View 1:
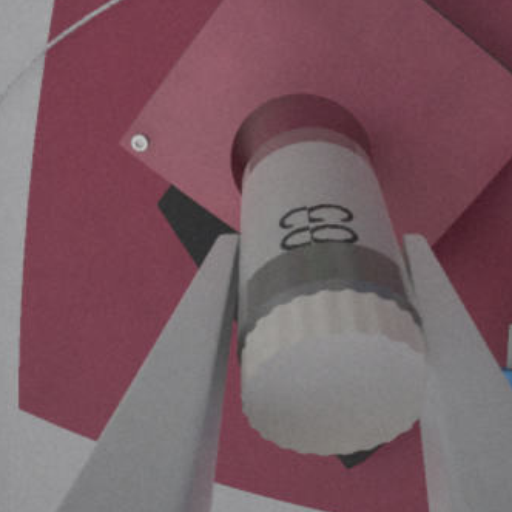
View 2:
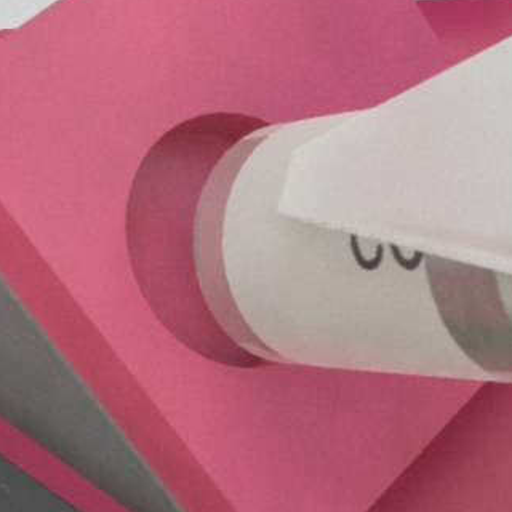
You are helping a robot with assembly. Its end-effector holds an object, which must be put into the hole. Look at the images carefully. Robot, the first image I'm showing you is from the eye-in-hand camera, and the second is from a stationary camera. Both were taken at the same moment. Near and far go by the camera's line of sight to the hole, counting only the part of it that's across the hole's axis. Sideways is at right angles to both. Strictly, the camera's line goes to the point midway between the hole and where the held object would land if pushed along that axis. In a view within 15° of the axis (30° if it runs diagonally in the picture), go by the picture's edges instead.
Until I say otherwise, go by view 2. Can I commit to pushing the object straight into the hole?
Not yet. Swing the object's tail end 10 deg up in the image, pivoting on its leading end. Shift the object 3 mm up in the image. Then slide it straight in.
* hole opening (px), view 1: (301, 162)
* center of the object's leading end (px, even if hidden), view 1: (308, 184)
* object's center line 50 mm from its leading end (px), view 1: (323, 291)
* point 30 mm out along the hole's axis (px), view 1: (298, 201)
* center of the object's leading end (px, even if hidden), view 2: (287, 245)
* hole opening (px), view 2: (242, 239)
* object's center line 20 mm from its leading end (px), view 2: (361, 242)
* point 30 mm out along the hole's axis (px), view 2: (339, 203)
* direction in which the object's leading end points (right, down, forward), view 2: [-0.58, -0.09, 0.81]
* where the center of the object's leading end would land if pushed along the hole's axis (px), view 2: (252, 257)
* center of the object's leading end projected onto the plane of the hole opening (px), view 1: (309, 170)
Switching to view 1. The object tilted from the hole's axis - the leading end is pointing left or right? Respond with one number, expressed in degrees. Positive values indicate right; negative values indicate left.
-5
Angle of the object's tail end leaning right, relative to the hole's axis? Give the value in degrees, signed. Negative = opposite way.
5
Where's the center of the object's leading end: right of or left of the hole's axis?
right
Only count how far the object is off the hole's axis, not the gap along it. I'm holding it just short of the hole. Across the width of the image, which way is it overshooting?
To the right.
